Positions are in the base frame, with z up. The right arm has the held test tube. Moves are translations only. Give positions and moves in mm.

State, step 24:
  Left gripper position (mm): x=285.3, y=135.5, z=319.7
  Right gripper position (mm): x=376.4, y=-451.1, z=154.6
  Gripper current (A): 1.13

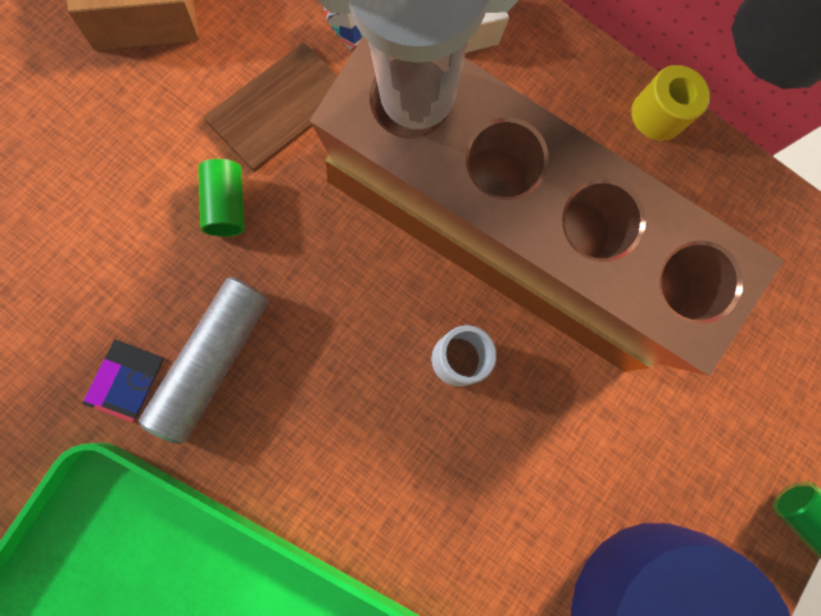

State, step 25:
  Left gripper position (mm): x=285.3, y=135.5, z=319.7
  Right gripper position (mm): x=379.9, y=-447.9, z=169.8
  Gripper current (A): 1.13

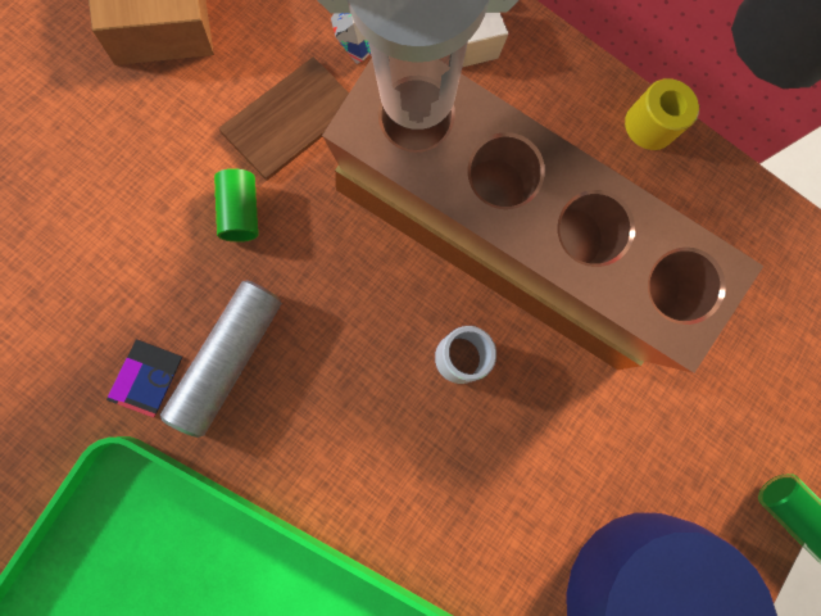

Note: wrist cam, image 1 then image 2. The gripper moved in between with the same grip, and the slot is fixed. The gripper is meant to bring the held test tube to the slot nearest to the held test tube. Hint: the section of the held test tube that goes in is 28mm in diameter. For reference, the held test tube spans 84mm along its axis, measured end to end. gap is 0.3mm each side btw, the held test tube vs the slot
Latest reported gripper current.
1.13 A
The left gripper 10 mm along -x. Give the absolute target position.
x=275.3, y=135.5, z=319.7
